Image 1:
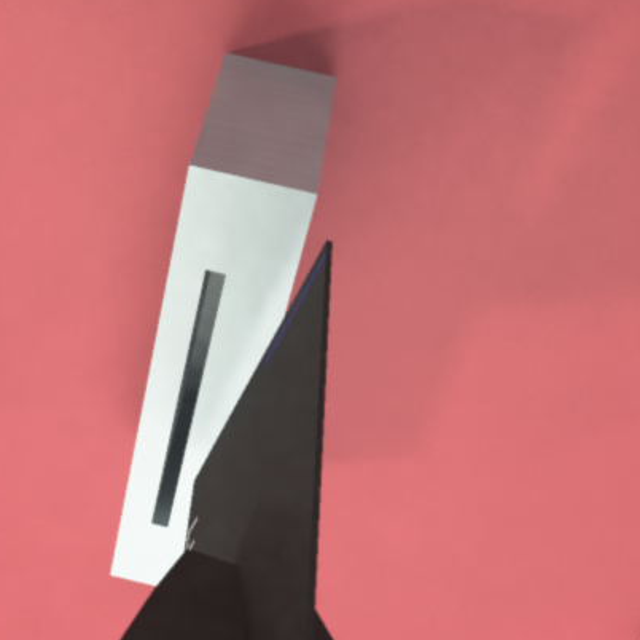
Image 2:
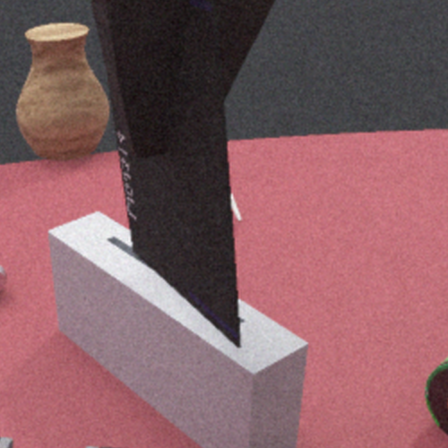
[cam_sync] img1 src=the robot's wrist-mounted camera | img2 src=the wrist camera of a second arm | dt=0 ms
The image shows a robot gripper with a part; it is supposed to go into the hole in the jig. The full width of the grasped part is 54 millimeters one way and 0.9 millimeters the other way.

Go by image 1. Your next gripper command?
Swing the part's rear end 4° left and 4° to the near side, pivoting on its tip. Twist it 11° counterclockwise, as seen from its rear end. Move the part 9.7 mm left and 16.3 mm to the far side. Then slide it straight in.
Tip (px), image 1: (256, 371)
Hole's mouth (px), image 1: (185, 410)
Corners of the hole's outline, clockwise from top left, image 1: (205, 269), (226, 274), (168, 528), (150, 523)
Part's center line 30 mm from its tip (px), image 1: (241, 520)
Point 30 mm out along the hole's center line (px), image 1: (152, 539)
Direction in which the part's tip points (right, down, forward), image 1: [0.13, -0.71, 0.70]
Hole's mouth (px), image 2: (170, 276)
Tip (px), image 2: (182, 295)
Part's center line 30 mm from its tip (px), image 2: (169, 187)
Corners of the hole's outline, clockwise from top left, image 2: (105, 239), (114, 236), (245, 320), (236, 325)
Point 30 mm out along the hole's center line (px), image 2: (168, 177)
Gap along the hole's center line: 6.4 mm
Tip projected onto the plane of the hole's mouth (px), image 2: (182, 316)
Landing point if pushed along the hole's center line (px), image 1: (261, 346)
